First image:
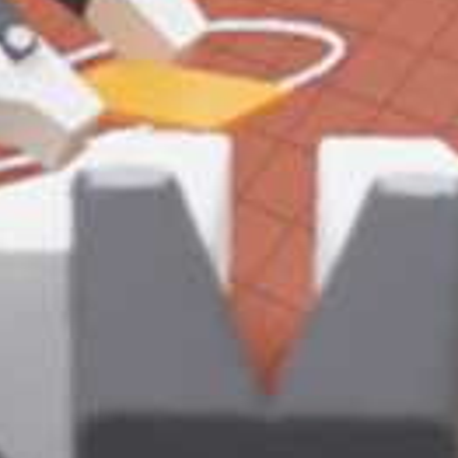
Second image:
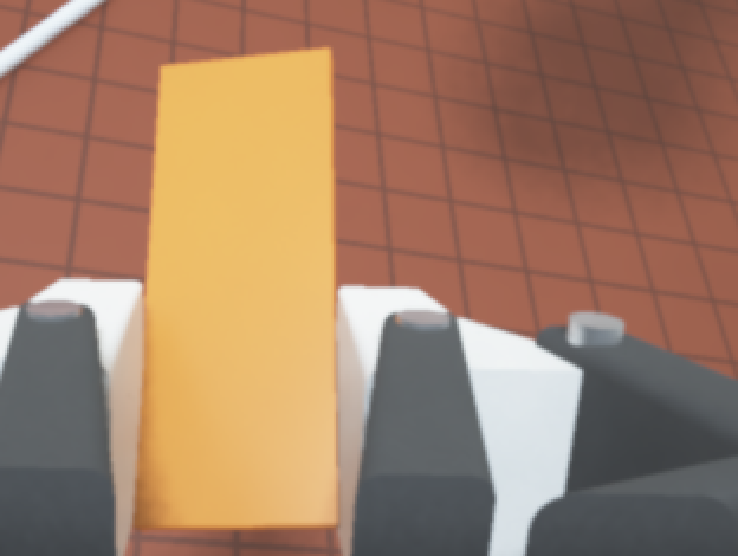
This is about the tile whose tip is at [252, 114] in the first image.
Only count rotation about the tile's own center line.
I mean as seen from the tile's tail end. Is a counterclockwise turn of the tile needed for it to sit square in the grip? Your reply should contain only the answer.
No
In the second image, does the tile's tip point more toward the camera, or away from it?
Away
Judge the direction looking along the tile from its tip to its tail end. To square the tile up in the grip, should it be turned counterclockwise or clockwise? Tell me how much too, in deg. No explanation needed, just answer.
13 deg counterclockwise
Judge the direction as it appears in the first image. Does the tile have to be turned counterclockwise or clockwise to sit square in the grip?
Counterclockwise
